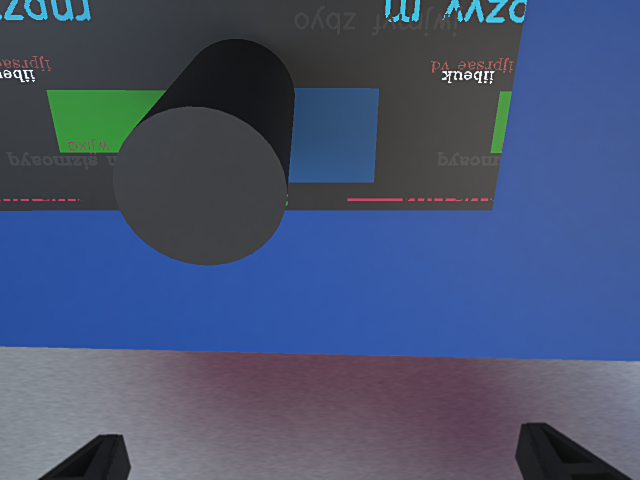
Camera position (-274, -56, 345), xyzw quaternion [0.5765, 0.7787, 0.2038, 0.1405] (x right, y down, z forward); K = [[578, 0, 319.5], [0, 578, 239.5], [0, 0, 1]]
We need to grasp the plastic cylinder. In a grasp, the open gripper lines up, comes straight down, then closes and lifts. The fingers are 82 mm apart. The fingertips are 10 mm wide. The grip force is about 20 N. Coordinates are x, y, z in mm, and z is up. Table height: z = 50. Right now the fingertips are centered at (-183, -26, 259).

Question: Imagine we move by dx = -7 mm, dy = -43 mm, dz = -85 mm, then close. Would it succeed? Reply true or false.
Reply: false
